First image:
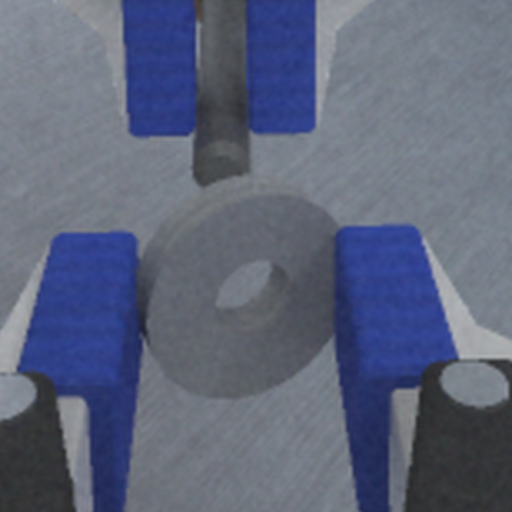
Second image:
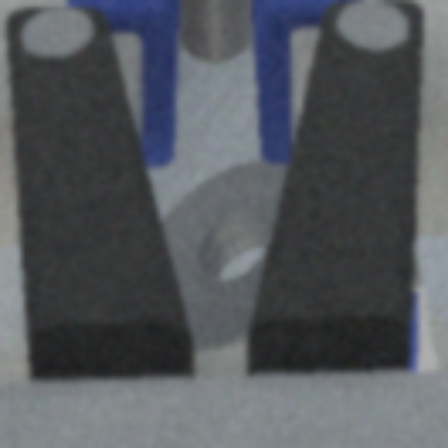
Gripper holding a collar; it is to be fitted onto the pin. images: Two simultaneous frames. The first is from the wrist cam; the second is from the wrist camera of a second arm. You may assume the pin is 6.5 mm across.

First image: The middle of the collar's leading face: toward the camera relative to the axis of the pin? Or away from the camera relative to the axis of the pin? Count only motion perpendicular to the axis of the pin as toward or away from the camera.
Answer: toward
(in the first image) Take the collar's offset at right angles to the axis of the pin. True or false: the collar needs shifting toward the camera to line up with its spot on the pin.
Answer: False
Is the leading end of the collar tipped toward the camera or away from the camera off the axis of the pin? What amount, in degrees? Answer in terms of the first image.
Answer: away, 1°
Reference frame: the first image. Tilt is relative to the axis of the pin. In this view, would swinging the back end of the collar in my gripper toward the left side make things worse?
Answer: No
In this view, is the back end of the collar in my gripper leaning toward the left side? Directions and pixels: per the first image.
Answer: No
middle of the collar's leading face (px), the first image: (235, 272)
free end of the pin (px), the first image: (221, 173)
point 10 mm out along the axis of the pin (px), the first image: (221, 225)
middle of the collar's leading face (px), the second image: (233, 244)
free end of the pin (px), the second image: (215, 47)
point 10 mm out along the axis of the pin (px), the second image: (217, 146)
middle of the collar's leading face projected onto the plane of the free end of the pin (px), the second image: (231, 54)
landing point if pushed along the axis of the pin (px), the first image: (234, 165)
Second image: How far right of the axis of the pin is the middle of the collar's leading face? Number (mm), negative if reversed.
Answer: +1.3
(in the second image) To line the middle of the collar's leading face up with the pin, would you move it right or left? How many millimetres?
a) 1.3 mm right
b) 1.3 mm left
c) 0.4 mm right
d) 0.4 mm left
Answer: b
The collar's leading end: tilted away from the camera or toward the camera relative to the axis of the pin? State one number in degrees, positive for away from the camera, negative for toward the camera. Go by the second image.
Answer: +1
